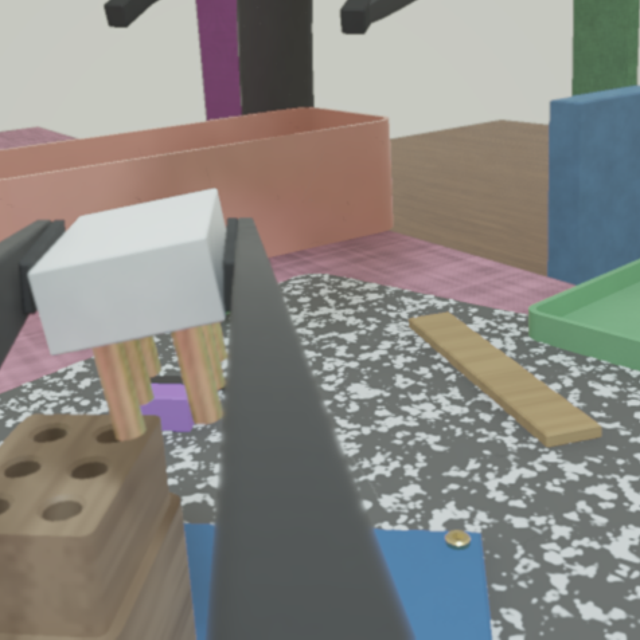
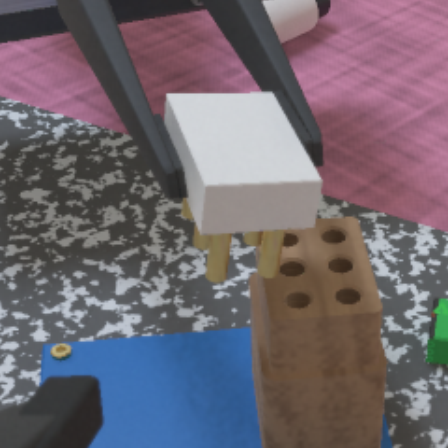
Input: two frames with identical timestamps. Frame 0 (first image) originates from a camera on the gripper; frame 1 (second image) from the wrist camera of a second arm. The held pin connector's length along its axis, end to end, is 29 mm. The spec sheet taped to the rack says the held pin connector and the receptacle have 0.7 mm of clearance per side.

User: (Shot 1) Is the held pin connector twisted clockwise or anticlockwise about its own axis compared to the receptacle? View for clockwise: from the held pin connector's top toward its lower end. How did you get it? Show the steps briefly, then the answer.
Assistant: Across its lower end, its midline runs from (130, 402) to (221, 384)
Matched to the receptacle, that would run from (132, 398) to (220, 387)
So it's rolled about 10° anticlockwise
=> Anticlockwise

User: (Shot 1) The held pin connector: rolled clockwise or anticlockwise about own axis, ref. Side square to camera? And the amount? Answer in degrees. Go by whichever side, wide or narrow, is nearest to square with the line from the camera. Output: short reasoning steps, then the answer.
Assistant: Across its lower end, its midline runs from (130, 402) to (221, 384)
Square to the camera, that would run from (130, 405) to (220, 381)
So it's rolled about 10° clockwise
=> 10° clockwise

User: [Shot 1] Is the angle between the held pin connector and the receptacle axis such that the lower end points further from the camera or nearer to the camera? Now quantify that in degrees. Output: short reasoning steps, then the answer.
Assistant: Lower end at (176, 393)
20 mm back along its center line: (147, 279)
If it were straight, that would be at (163, 278)
The difference has a component of 2.0 px further from the camera
At about 1.88 px/mm, that's 2.0 / 1.88 = 1.1 mm
Its top leans asin(1.1 / 20) = 3° that way, so its lower end points nearer to the camera
=> 3° nearer

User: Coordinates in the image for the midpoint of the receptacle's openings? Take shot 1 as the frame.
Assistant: (55, 466)

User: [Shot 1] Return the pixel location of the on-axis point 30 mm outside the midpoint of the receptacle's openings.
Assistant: (30, 298)

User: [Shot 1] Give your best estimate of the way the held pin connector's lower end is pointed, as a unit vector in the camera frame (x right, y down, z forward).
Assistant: [0.20, 0.95, 0.23]

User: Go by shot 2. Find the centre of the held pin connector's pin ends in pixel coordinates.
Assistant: (228, 241)

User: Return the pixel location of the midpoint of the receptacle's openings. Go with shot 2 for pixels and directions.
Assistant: (316, 265)

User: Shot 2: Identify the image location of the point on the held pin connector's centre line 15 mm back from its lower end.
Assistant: (235, 188)

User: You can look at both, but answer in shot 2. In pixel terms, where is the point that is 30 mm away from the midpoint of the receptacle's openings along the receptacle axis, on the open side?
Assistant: (318, 162)

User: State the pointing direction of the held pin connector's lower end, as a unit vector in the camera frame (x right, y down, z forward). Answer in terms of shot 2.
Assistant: [-0.21, 0.78, 0.59]

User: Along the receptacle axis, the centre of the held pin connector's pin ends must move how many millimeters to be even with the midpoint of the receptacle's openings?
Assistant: 11.8 mm

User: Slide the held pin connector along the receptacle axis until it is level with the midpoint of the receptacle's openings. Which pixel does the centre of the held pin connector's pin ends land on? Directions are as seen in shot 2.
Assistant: (230, 281)

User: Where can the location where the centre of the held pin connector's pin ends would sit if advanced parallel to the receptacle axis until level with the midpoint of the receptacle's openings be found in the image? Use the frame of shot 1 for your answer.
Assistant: (183, 457)
